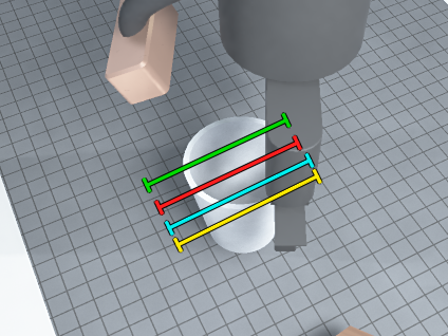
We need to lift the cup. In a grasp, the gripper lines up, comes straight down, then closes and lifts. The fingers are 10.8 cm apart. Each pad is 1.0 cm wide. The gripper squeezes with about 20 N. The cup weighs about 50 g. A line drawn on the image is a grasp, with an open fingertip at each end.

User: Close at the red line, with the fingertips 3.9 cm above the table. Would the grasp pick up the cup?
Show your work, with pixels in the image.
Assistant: Open fingertips: (159, 207) and (297, 142)
Way in: clear.
The fingers overlap it by 3.6 cm from their tips.
Width at the pads: 6.3 cm
Once gripped, the pads press on it about 5° from head-on.
Weight: about 50 g
Center of mass: (242, 195), 1.7 cm horizontally from the middle of where it's gripped
The pads can hold that.
Answer: Yes
